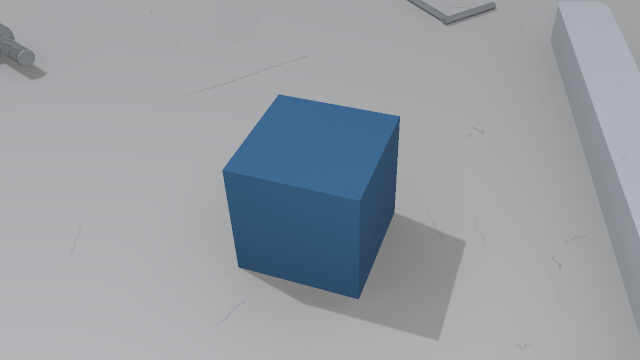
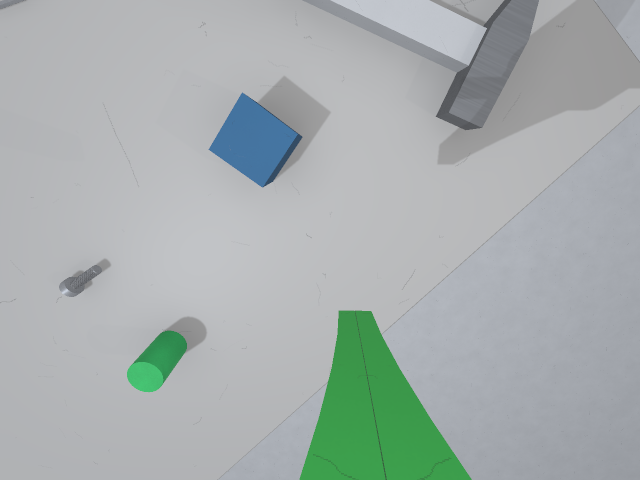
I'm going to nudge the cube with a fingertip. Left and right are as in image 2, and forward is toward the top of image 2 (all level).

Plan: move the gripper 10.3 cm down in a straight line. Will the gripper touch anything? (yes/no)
no
